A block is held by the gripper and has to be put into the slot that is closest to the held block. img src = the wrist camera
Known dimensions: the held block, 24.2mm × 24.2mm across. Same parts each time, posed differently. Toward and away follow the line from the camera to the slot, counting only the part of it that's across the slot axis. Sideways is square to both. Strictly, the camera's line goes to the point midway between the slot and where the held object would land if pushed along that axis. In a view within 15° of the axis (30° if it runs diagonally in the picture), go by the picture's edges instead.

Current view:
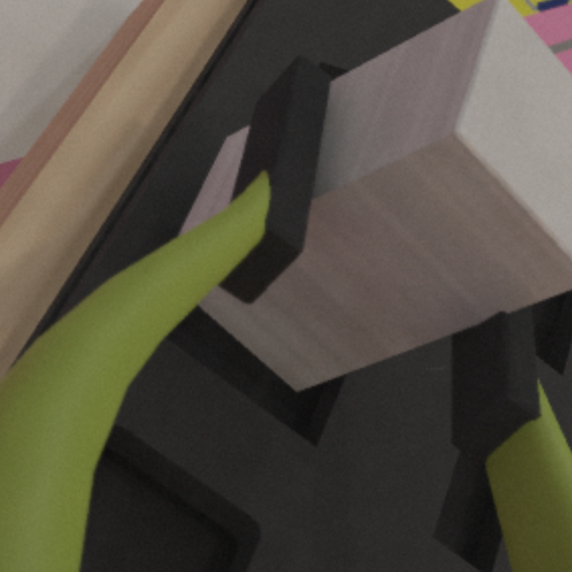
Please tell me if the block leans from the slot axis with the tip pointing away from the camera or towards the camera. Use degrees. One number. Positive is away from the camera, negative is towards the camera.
-4
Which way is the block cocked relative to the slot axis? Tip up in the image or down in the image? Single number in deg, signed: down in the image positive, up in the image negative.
-10

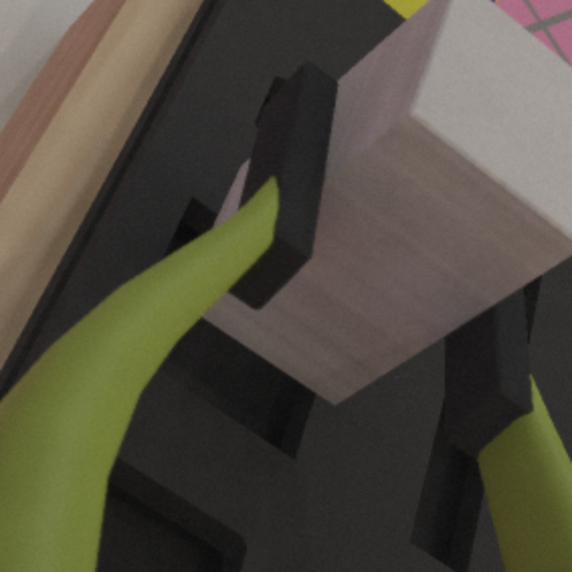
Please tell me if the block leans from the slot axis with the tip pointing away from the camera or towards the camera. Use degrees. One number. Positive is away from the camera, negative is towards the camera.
3

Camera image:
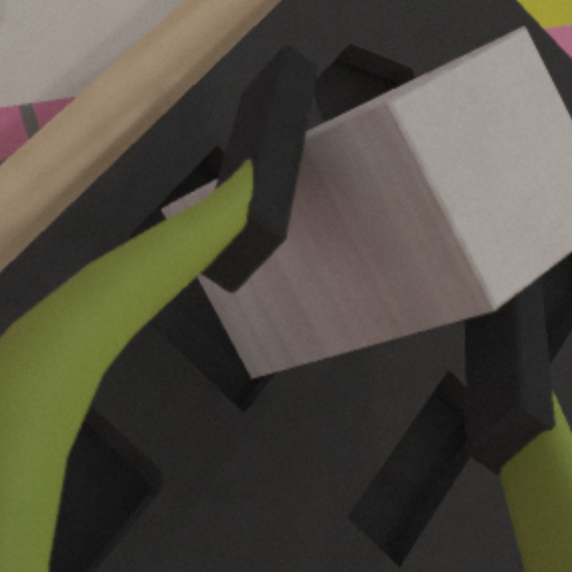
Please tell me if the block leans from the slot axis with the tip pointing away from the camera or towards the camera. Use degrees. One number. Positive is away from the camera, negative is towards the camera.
-3
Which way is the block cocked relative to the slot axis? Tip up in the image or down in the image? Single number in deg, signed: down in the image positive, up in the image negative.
-8

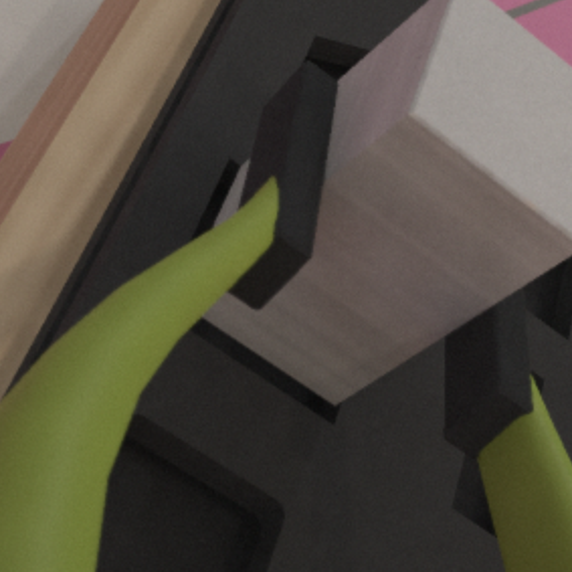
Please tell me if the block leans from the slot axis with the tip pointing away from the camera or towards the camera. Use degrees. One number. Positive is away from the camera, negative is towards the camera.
0
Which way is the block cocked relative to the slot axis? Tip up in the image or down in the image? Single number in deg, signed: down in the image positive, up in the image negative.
0

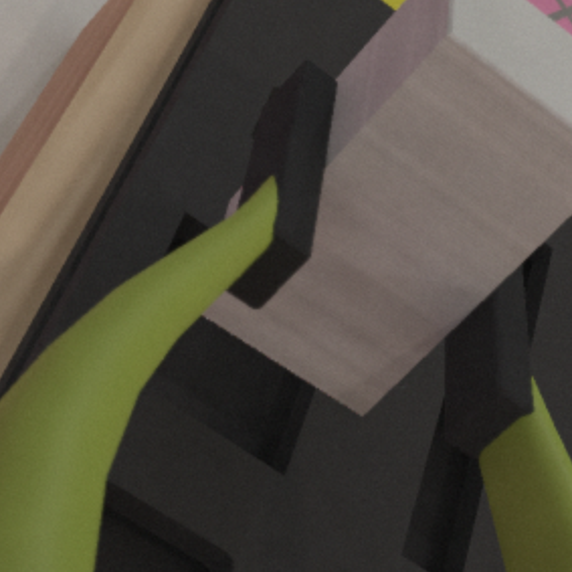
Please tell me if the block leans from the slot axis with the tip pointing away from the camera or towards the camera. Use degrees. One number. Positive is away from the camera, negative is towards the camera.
-14
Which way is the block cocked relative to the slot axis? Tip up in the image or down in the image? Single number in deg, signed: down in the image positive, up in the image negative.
9
